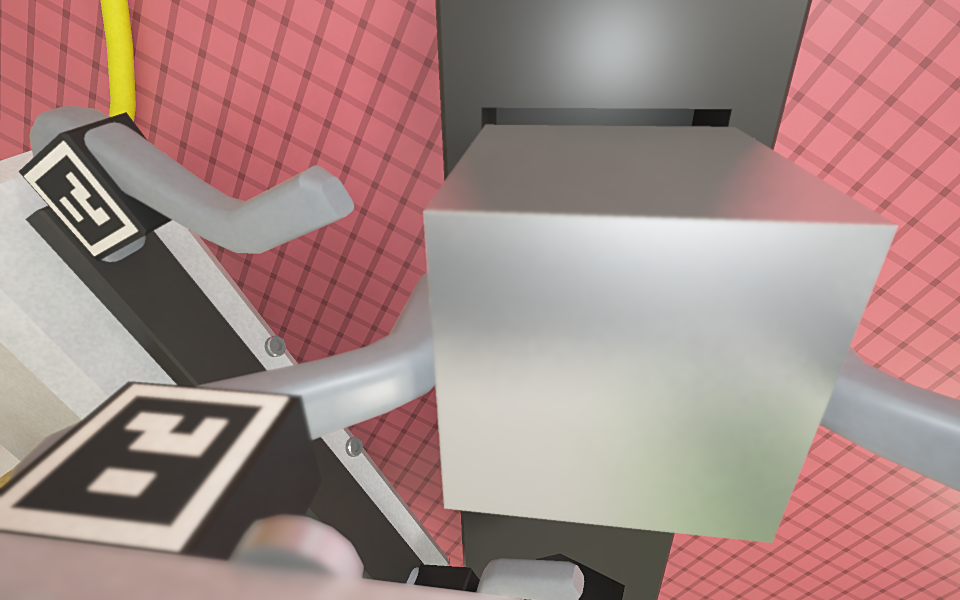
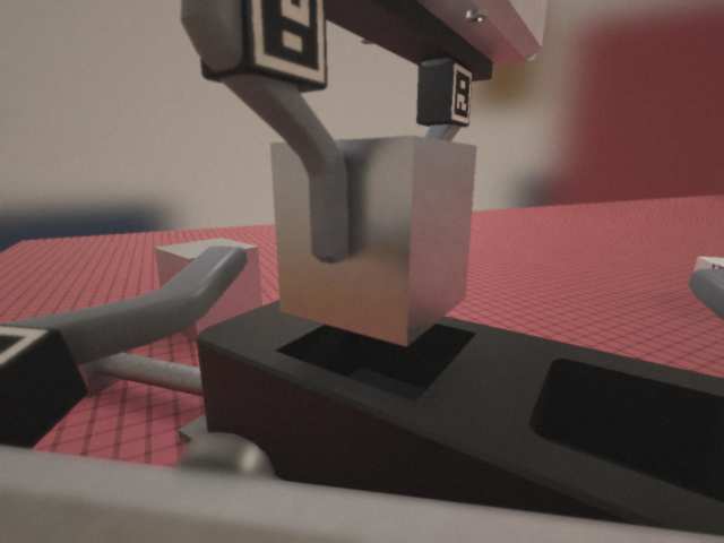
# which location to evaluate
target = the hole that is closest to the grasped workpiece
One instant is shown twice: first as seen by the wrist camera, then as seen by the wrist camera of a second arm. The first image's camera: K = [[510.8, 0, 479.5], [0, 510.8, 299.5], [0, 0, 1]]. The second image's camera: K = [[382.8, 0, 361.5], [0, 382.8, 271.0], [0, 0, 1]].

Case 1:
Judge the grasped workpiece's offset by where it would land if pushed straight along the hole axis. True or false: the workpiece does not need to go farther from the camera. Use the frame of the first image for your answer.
False
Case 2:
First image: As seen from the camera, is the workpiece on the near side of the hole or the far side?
near
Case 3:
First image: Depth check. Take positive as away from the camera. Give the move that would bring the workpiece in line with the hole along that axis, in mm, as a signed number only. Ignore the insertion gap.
+1.3
